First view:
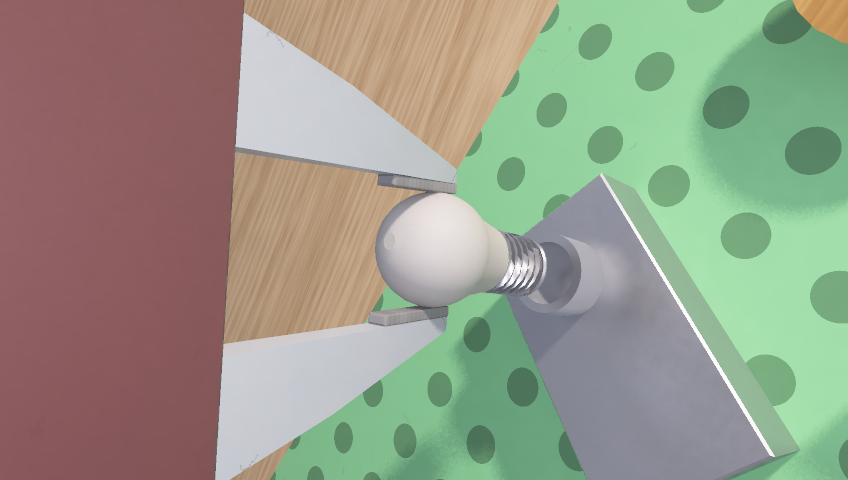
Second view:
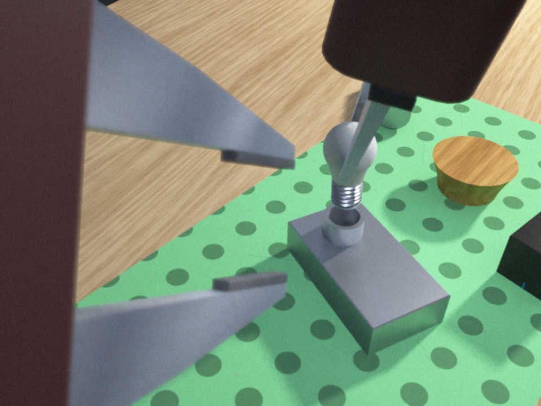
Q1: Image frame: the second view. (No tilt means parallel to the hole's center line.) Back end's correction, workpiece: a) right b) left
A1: a
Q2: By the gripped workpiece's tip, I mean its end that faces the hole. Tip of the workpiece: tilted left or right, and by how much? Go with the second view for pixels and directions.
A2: Right by 2°
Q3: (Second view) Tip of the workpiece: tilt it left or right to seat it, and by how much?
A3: Left by 2°
